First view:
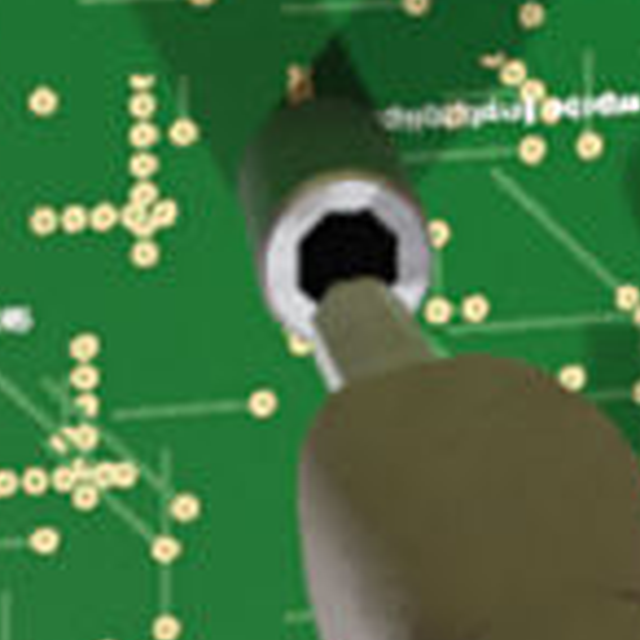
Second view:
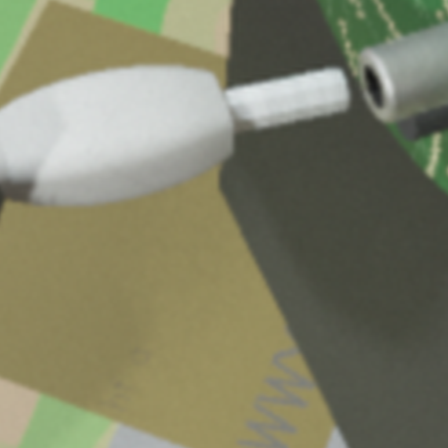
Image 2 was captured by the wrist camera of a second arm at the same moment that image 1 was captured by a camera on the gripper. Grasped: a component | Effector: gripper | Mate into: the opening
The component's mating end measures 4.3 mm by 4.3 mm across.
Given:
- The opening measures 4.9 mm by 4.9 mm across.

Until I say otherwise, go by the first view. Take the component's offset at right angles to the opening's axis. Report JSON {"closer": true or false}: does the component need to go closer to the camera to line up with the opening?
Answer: {"closer": true}
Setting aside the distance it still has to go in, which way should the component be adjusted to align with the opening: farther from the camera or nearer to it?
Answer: Nearer
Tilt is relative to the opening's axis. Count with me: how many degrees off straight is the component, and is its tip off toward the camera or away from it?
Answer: 5 degrees, toward the camera.
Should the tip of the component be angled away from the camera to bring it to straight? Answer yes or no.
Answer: yes
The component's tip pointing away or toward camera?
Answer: toward
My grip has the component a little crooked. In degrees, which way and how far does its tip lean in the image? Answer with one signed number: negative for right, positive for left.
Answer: 4°
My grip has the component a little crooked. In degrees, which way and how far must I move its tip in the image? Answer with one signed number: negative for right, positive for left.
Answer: -4°
